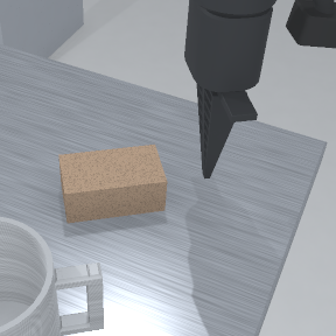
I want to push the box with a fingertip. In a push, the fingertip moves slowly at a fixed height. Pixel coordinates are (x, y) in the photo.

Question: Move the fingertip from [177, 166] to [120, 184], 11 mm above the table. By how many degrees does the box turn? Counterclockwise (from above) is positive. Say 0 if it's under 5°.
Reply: 0
